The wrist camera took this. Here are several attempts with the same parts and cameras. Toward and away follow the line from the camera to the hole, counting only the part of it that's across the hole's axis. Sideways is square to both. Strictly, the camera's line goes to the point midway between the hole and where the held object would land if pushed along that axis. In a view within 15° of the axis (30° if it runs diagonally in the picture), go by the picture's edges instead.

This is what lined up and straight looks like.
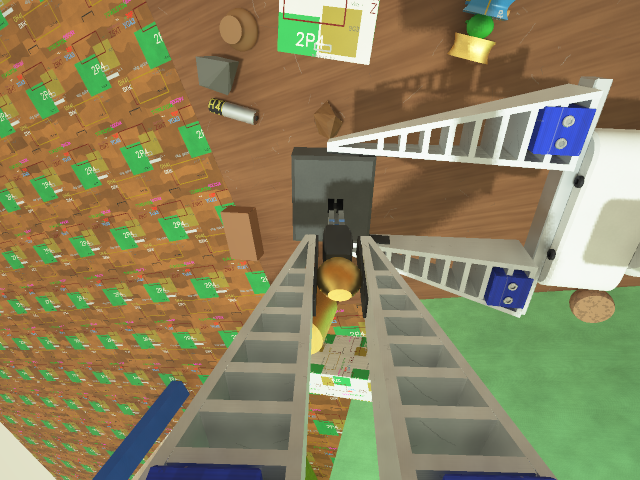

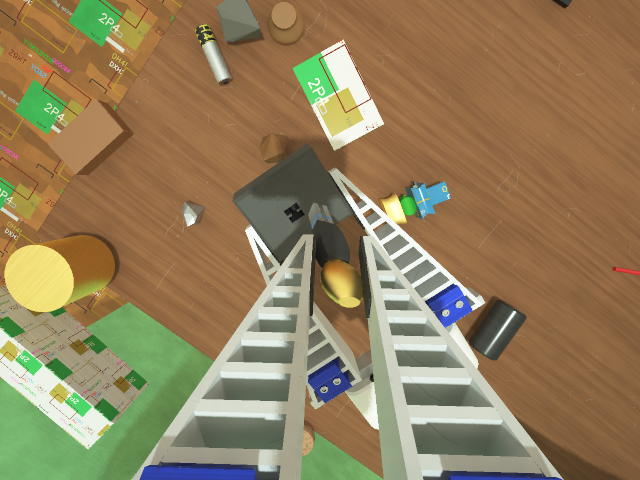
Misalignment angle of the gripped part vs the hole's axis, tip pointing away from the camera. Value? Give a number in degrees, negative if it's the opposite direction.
-13
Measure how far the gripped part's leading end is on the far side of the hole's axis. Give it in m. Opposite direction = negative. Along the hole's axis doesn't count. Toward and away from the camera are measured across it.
-0.0008
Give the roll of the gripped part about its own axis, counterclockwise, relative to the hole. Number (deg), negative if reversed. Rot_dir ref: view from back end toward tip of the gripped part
+38
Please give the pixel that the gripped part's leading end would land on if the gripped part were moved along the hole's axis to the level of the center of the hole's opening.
(312, 202)
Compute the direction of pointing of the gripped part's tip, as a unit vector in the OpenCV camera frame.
[-0.18, -0.57, 0.80]
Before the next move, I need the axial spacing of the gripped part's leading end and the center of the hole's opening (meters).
0.0121 m

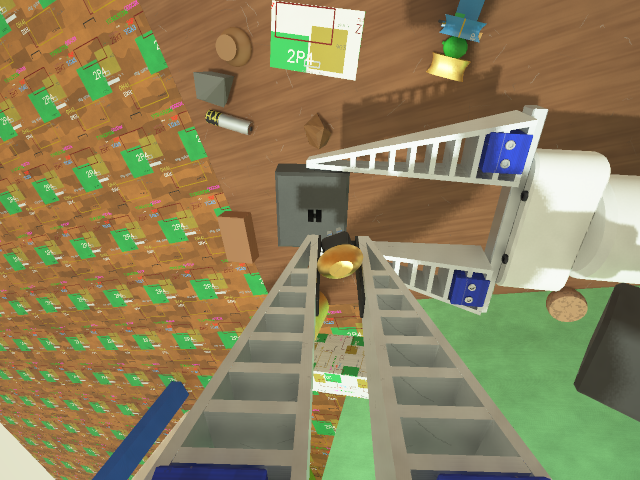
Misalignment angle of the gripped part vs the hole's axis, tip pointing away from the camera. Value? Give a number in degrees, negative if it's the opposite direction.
+18
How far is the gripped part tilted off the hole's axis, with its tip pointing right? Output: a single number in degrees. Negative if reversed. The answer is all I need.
0
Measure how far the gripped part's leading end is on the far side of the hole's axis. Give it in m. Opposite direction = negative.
-0.0045
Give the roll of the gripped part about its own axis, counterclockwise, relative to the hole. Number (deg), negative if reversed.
+21
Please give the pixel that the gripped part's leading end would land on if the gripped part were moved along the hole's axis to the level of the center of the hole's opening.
(334, 208)
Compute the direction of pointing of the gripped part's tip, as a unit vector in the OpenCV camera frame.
[0.02, -0.18, 0.98]
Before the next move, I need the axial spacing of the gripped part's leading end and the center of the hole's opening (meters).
0.0304 m
